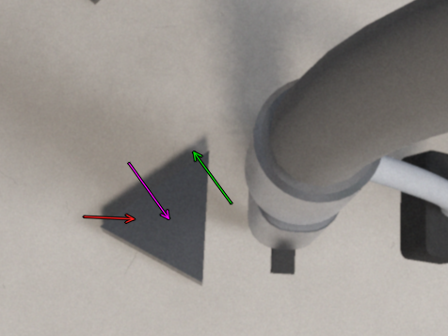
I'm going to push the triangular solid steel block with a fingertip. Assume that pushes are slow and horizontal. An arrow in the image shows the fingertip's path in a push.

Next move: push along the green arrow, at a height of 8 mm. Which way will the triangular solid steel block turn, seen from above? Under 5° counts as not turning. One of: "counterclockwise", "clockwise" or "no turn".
counterclockwise
